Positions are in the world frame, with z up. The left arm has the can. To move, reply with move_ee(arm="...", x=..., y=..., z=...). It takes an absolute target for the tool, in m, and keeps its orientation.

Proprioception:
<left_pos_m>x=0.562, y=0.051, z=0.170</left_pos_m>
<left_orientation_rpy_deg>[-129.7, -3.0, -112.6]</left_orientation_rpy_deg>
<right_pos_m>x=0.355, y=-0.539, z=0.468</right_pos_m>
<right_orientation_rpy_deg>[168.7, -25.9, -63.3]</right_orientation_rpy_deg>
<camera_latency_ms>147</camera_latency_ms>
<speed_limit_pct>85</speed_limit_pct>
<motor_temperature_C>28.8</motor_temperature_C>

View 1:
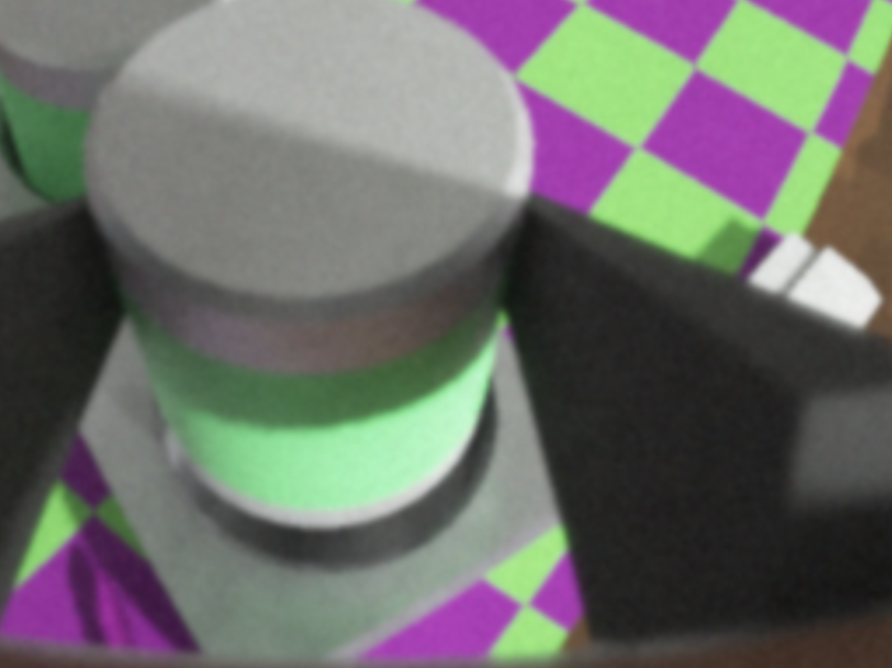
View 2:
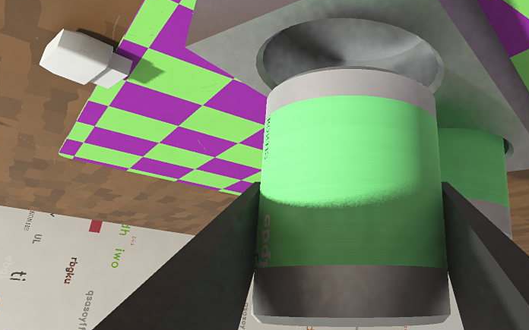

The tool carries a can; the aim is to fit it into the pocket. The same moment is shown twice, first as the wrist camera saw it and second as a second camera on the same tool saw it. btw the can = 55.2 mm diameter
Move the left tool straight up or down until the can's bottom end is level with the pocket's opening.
move_ee(arm="left", x=0.562, y=0.051, z=0.160)
